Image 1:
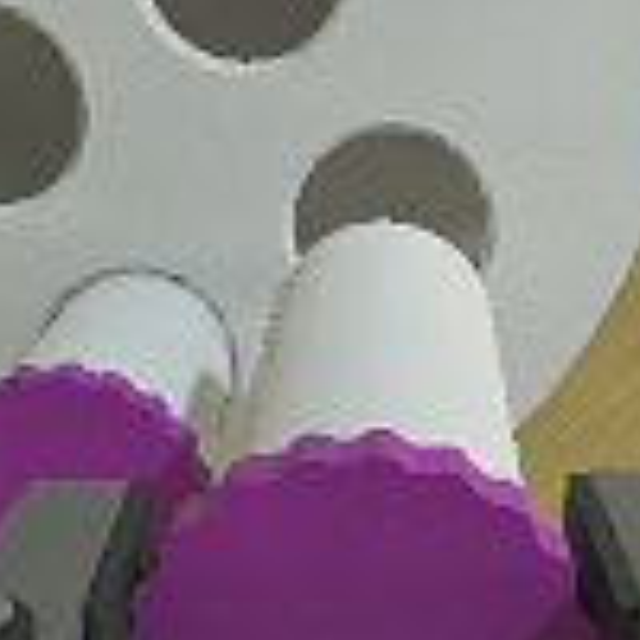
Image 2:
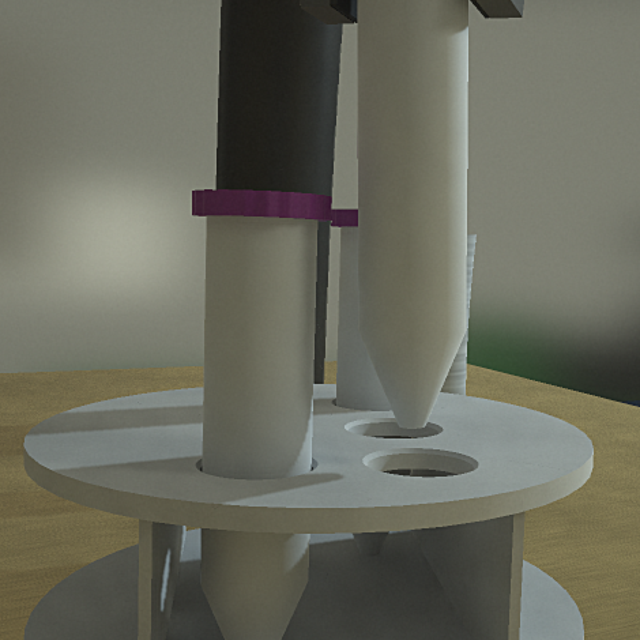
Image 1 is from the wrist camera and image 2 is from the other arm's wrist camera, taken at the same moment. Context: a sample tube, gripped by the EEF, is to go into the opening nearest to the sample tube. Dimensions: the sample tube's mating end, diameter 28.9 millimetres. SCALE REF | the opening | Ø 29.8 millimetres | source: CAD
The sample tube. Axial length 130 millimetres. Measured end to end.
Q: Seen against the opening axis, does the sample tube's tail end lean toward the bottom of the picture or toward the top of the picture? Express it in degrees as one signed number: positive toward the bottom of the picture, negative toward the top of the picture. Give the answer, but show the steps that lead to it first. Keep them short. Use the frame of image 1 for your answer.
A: Leading end at (384, 285)
50 mm back along its center line: (378, 381)
If it were straight, that would be at (389, 372)
The difference has a component of 9.1 px toward the bottom of the picture
At about 8.17 px/mm, that's 9.1 / 8.17 = 1.1 mm
Its tail end leans asin(1.1 / 50) = 1° that way, so its leading end points toward the top of the picture
=> 1
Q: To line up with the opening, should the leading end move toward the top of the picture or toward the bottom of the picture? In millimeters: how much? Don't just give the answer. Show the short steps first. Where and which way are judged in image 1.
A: Leading end at (384, 285), opening at (390, 230)
Gap along the axis ≈ 11.1 mm
Pushed straight in, it lands at (383, 269)
Its miss has a component of 39.7 px toward the bottom of the picture
Scale that way ≈ 6.52 px/mm
Offset = 39.7 / 6.52 = 6.1 mm
=> up, 6.1 mm
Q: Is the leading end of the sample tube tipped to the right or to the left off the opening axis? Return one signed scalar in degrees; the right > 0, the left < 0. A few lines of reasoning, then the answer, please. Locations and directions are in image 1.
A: Leading end at (384, 285)
50 mm back along its center line: (378, 381)
If it were straight, that would be at (389, 372)
The difference has a component of 11.1 px to the left
At about 8.45 px/mm, that's 11.1 / 8.45 = 1.3 mm
Its tail end leans asin(1.3 / 50) = 1° that way, so its leading end points to the right
=> 1
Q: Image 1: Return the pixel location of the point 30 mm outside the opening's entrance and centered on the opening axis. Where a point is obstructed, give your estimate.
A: (393, 269)
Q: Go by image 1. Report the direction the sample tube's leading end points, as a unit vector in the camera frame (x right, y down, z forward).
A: [0.01, -0.32, 0.95]
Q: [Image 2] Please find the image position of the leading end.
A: (412, 425)
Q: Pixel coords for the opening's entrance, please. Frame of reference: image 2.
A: (420, 461)
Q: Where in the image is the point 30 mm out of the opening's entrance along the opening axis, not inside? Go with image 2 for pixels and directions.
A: (424, 354)
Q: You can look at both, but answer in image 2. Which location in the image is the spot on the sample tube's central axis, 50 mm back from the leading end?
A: (412, 240)
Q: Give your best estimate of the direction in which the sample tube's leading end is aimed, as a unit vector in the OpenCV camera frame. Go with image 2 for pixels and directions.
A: [0.00, 1.00, 0.09]
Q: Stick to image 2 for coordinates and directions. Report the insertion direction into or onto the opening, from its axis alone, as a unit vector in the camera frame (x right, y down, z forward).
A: [-0.03, 1.00, 0.08]
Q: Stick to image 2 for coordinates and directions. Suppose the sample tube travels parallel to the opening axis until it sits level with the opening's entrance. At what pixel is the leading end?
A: (410, 466)
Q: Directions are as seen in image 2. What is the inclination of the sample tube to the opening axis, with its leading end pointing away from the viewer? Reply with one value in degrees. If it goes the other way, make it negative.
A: 1
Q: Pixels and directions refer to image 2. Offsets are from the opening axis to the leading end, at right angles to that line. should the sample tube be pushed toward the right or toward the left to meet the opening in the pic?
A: toward the right
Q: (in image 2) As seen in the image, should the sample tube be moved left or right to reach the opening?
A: Right
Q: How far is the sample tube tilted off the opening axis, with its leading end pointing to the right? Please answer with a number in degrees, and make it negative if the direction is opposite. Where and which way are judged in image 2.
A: 2
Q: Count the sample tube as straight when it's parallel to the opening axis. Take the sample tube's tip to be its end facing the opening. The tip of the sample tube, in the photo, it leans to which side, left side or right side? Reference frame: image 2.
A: right
